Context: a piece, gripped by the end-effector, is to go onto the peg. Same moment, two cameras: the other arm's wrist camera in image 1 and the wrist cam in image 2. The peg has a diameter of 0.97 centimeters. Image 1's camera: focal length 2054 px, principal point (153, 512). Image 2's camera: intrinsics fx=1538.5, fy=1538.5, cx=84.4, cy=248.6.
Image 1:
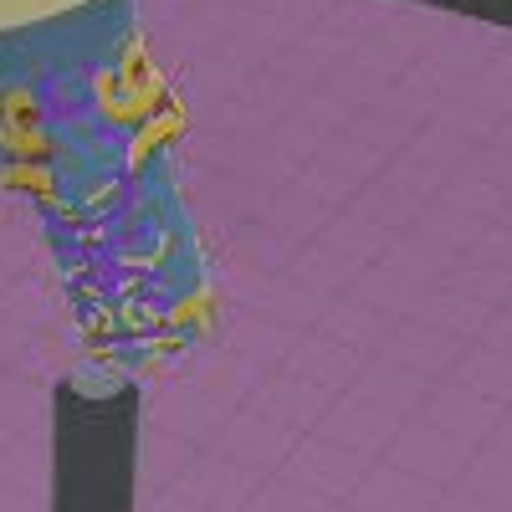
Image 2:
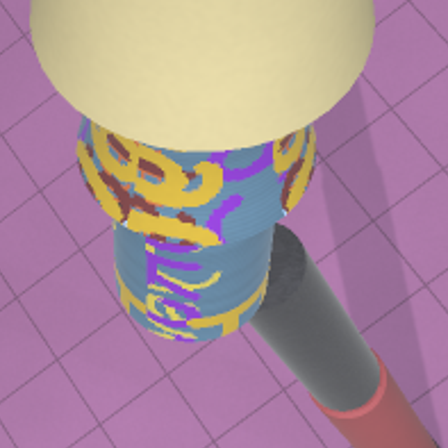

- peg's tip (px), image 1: (96, 381)
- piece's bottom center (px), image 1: (151, 330)
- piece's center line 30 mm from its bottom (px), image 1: (63, 69)
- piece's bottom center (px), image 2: (191, 276)
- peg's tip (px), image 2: (256, 260)
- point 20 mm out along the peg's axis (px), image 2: (207, 194)
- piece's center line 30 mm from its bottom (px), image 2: (198, 87)
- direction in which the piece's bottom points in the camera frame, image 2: [0.04, 0.53, 0.85]
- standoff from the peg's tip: 8.8 mm
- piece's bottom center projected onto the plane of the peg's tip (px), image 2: (213, 301)
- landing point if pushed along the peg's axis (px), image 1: (148, 395)
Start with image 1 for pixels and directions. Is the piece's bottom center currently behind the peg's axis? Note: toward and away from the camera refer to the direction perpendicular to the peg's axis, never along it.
no
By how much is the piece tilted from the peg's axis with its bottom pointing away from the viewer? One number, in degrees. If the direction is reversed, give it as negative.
-9
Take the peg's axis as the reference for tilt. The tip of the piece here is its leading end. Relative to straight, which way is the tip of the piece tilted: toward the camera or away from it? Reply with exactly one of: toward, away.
toward
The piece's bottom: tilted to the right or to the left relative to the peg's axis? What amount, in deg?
right, 19 degrees
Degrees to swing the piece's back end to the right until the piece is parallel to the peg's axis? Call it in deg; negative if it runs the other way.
19
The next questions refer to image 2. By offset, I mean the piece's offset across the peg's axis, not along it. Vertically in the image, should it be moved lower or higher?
Higher
